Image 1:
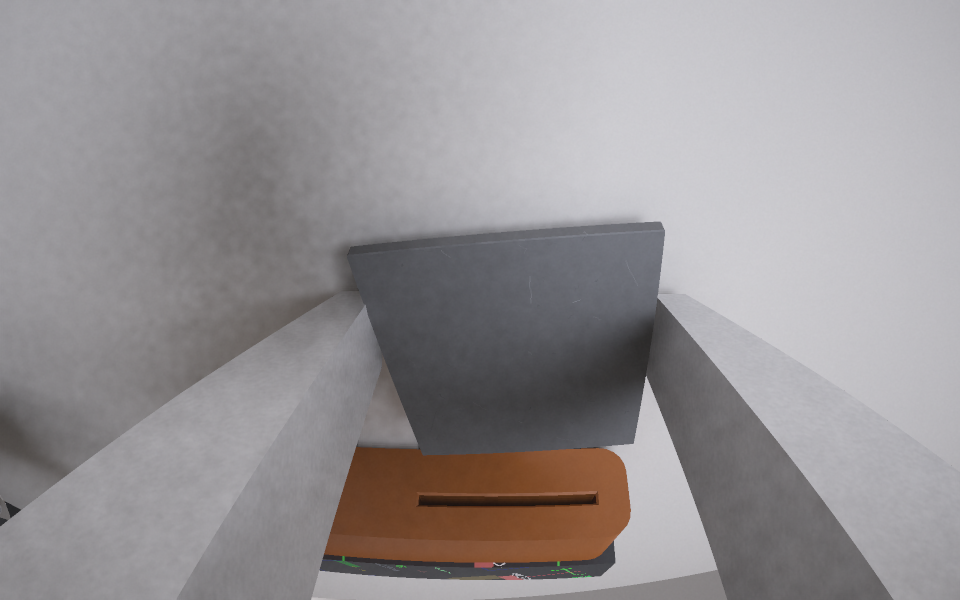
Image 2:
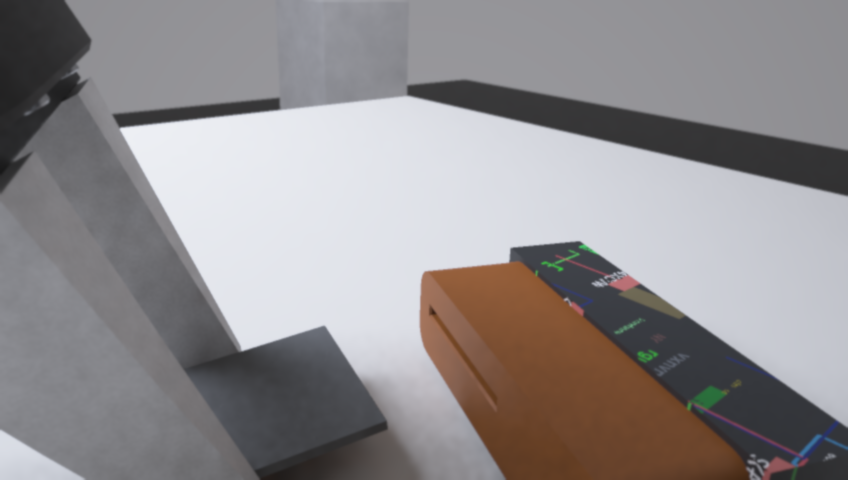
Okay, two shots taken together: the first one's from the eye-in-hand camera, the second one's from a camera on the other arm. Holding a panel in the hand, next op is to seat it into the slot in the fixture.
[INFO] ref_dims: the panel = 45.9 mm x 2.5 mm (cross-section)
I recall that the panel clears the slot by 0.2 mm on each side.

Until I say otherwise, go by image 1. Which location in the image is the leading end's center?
[527, 447]
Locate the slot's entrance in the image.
[507, 500]
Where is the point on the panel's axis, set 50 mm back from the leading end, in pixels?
[506, 264]
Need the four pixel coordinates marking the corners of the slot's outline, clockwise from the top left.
[418, 494], [595, 493], [596, 502], [418, 504]
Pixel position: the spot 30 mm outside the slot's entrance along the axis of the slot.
[512, 455]
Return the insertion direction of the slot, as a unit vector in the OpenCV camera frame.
[0.01, 0.63, 0.77]
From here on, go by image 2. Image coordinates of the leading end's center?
[353, 371]
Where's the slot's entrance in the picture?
[458, 351]
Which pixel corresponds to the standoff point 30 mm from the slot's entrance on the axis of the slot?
[341, 368]
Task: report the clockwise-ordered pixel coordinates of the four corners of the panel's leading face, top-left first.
[325, 325], [387, 420], [388, 429], [326, 332]
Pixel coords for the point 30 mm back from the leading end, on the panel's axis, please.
[231, 412]
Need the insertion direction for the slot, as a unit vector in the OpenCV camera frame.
[0.95, -0.08, 0.30]
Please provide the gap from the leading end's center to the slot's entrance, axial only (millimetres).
26.4 mm
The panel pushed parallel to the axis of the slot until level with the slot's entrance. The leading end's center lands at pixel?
[453, 356]
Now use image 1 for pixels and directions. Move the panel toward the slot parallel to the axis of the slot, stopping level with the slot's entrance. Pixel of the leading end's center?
[520, 487]
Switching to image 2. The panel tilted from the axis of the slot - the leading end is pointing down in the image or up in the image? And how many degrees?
Up, 10°
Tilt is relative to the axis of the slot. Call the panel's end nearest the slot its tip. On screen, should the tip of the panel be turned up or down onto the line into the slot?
down
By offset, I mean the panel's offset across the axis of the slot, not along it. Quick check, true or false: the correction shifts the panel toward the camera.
True
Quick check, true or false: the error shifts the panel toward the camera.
False
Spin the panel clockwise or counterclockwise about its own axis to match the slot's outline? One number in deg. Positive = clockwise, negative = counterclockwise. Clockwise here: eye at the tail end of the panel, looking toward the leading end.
-1
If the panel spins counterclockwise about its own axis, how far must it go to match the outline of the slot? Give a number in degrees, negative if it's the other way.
1
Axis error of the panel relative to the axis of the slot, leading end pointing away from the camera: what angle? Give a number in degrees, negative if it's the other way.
1
